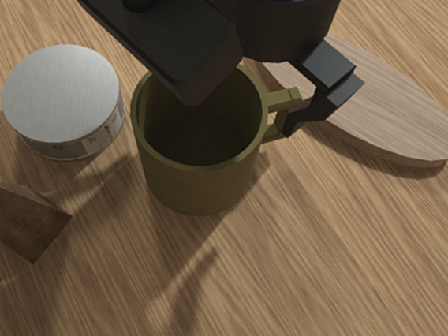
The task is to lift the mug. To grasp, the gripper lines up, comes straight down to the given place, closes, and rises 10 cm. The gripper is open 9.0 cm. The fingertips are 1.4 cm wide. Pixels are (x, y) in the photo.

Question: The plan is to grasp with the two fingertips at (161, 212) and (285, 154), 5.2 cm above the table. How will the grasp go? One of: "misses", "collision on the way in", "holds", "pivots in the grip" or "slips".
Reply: slips
